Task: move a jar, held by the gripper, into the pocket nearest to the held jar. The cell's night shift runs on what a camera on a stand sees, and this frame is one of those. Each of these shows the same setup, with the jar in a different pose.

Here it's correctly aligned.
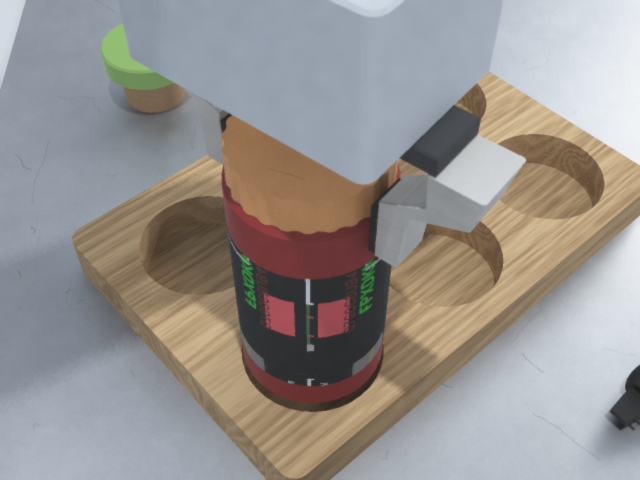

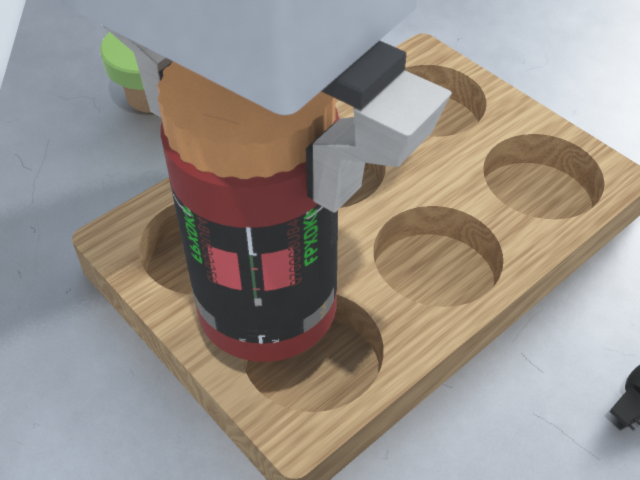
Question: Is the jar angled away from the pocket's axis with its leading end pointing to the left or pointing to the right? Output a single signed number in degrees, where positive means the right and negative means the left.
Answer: 0
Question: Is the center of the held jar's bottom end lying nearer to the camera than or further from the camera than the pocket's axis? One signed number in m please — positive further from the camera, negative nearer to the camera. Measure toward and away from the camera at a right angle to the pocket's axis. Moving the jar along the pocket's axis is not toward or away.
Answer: +0.012
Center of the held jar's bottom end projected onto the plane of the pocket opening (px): (268, 323)

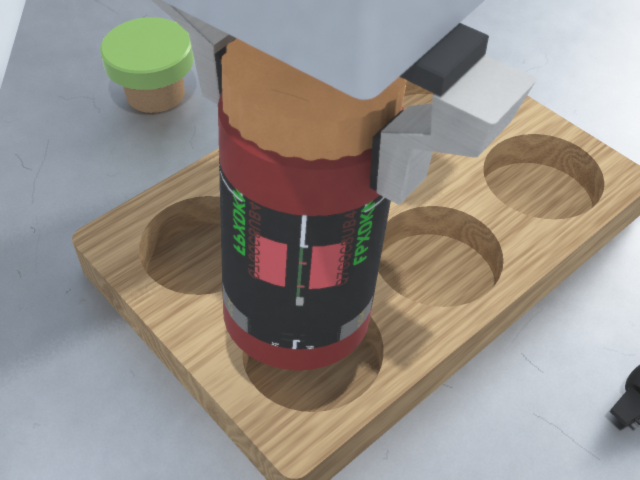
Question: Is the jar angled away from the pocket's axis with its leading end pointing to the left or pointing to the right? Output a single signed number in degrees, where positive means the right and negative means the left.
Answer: -4
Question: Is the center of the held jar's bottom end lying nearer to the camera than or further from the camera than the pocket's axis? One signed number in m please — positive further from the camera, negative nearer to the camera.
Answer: 0.000
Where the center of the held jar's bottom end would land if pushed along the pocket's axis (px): (297, 347)

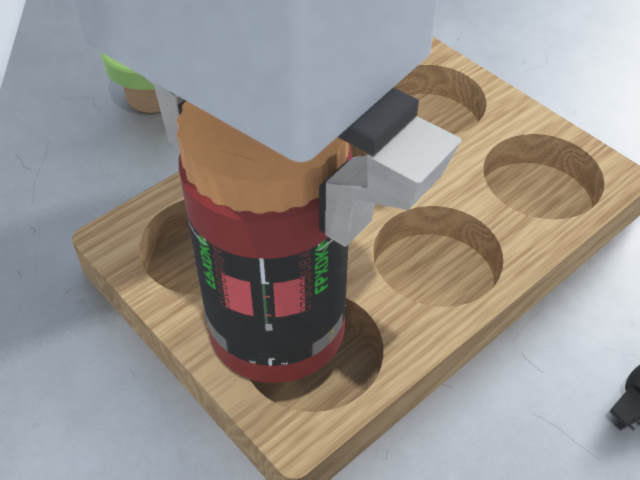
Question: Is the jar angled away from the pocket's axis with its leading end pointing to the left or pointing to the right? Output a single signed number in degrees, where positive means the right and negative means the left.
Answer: 0
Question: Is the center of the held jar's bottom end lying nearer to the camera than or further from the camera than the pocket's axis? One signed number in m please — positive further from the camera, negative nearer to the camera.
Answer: +0.010
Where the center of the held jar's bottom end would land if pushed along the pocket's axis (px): (277, 327)

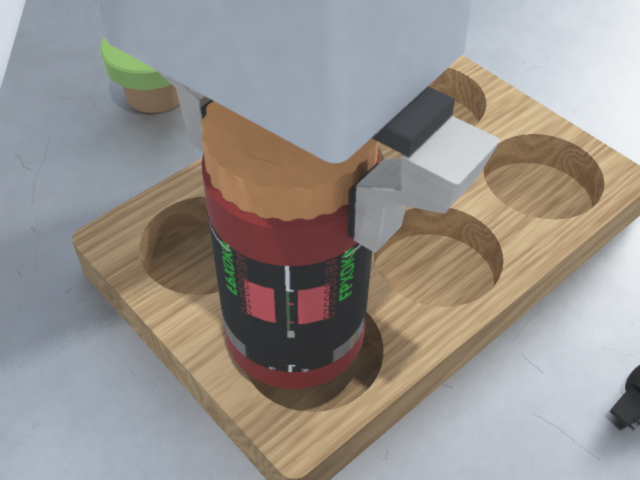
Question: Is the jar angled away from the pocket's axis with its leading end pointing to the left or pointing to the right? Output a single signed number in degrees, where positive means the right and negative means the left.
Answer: -1
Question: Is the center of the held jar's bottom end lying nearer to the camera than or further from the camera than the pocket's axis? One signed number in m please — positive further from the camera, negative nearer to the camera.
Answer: +0.005
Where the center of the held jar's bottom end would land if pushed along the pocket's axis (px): (295, 337)

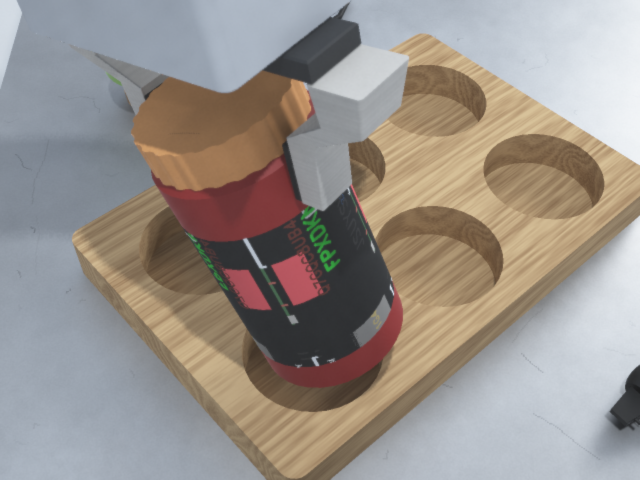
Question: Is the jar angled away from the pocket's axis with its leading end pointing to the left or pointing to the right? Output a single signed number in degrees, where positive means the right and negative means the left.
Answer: +20
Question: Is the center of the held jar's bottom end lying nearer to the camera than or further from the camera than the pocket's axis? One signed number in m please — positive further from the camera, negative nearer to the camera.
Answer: -0.003
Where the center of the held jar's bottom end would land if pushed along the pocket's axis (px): (333, 355)

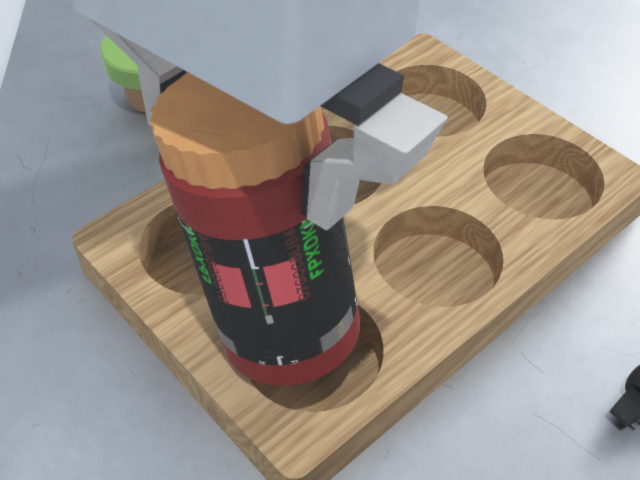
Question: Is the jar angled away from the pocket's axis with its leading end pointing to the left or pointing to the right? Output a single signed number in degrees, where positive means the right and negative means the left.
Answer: +8
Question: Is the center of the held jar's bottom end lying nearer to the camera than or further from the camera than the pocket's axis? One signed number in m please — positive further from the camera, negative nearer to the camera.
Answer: +0.004
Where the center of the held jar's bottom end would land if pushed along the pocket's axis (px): (292, 338)

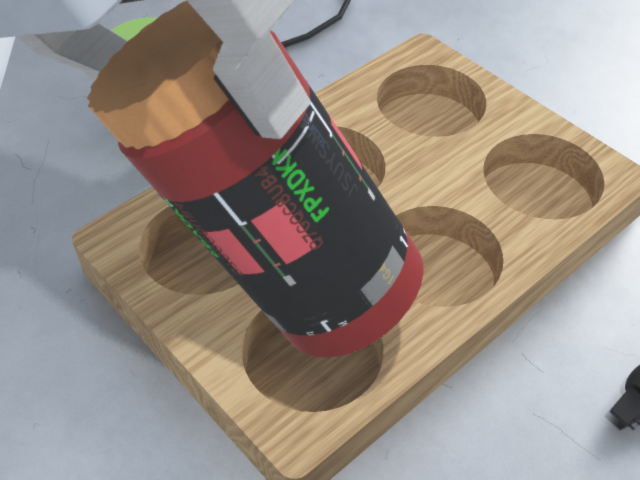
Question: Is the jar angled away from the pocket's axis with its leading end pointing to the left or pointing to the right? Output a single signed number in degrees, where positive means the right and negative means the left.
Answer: +30
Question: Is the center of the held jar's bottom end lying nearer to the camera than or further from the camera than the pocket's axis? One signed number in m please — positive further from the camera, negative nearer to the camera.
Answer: -0.006
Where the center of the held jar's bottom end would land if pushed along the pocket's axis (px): (350, 364)
